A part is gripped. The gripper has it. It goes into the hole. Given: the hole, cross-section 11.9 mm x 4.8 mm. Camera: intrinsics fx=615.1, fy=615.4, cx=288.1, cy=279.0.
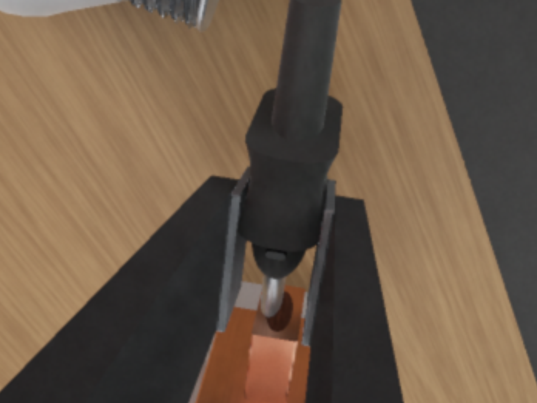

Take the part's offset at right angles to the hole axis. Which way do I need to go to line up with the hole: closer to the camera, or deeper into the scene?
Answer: Closer to the camera.
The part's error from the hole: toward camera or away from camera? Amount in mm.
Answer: Away from camera, 1.5 mm.
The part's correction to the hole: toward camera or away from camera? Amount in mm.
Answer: Toward camera, 1.5 mm.
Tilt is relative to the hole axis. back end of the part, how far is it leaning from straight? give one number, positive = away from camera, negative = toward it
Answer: +3°
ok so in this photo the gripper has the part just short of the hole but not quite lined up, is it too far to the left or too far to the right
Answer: too far to the left
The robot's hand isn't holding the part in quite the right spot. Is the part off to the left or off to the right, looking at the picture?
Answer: It's off to the left.
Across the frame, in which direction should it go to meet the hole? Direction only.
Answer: right
